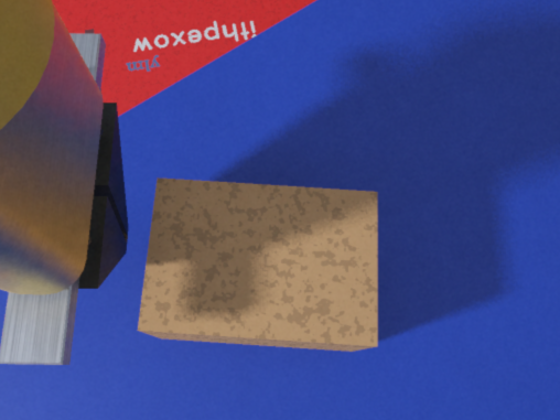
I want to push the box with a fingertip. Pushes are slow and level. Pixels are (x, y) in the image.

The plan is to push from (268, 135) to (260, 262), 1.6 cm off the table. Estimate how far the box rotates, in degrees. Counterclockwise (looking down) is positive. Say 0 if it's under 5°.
0
